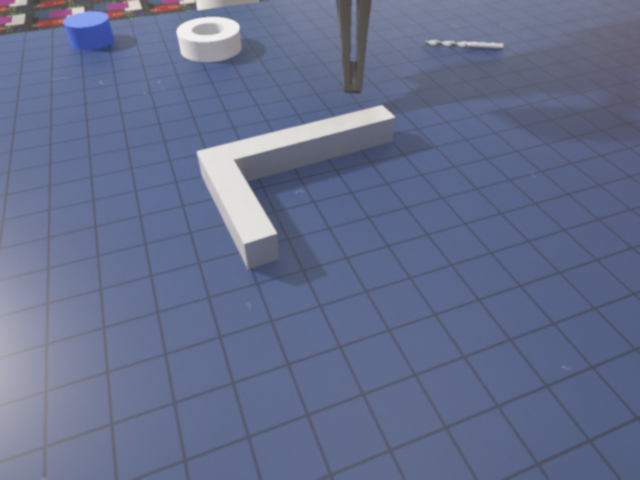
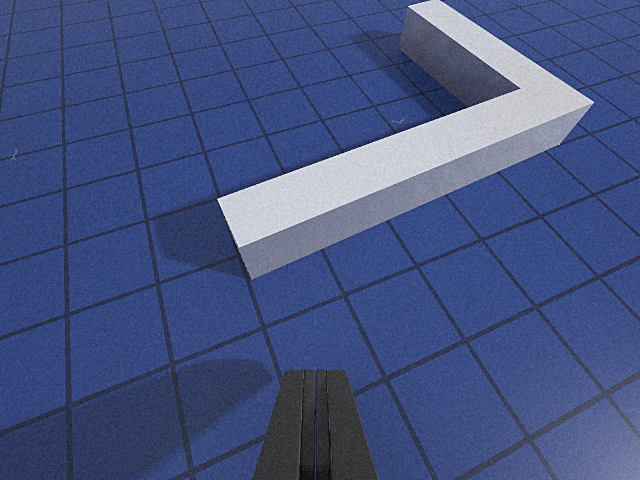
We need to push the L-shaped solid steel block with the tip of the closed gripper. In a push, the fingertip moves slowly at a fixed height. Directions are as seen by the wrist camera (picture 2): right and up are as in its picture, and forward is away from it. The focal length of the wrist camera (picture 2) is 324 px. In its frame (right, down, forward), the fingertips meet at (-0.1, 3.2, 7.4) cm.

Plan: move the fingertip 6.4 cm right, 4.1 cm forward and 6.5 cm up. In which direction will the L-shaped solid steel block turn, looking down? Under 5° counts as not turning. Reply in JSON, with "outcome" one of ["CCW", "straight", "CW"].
{"outcome": "straight"}
